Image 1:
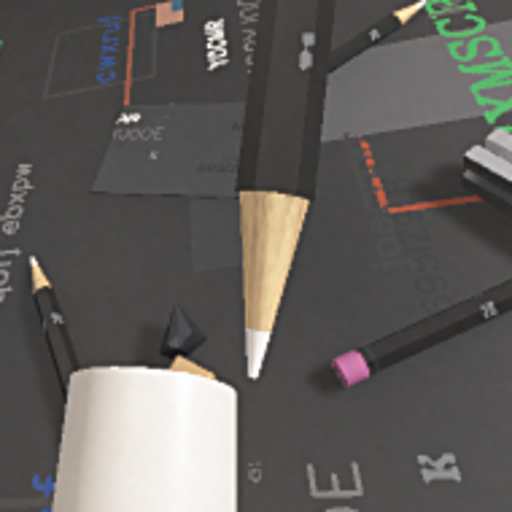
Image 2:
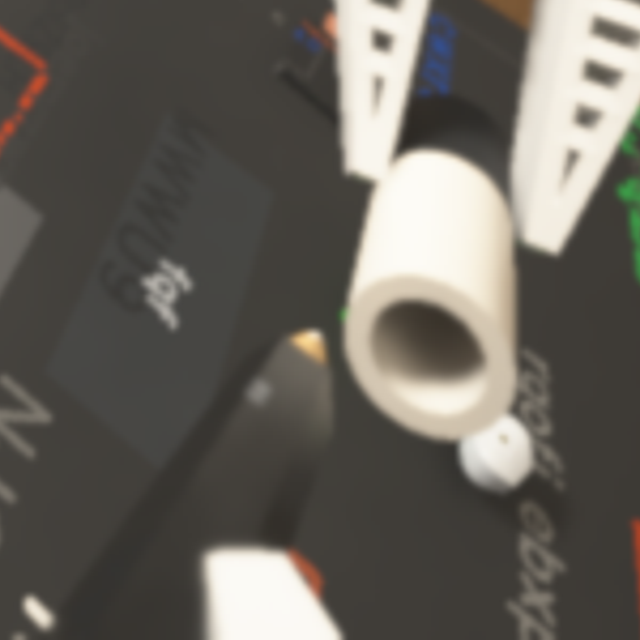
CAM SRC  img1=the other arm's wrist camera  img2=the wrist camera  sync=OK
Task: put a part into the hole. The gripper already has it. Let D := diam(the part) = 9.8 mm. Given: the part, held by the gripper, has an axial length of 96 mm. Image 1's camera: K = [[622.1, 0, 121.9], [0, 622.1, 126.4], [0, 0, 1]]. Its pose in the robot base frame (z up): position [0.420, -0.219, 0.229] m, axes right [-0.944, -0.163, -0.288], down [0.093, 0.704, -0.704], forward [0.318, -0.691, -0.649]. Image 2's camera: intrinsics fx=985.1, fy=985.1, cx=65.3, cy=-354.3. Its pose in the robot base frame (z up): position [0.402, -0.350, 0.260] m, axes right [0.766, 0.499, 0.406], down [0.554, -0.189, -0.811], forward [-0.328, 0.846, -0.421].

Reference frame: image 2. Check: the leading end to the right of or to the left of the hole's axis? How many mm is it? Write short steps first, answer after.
Leading end at (316, 337), hole at (427, 355)
Gap along the axis ≈ 2.8 mm
Pushed straight in, it lands at (320, 322)
Its miss has a component of 113.7 px left
Scale that way ≈ 9.36 px/mm
Offset = 113.7 / 9.36 = 12.1 mm
Answer: 12.1 mm left
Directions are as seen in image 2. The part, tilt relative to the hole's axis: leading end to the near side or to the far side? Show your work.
If it were straight, the part would be seen about 36° from end-on
It's seen about 15° from end-on
Its back end leans 36 - 15 = 21° to the near side, so its leading end points to the far side
Answer: Far side
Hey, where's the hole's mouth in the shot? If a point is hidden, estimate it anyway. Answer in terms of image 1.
(151, 387)
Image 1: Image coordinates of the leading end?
(252, 376)
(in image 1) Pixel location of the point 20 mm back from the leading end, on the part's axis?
(272, 210)
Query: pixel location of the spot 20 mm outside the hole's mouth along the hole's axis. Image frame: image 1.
(163, 225)
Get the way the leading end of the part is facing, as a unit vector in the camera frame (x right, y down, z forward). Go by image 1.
[-0.16, 0.97, -0.19]
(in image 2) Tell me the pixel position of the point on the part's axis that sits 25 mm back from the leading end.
(282, 401)
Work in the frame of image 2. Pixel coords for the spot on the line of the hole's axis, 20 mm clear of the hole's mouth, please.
(413, 492)
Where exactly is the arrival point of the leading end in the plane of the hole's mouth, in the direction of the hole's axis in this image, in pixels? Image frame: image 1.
(252, 402)
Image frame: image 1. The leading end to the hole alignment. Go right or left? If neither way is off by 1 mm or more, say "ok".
Left
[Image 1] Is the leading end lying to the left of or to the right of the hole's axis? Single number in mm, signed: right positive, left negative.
11.6
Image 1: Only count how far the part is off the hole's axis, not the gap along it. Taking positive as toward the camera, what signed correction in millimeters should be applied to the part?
+4.0 mm
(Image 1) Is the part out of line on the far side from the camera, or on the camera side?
On the far side from the camera, 4.0 mm.
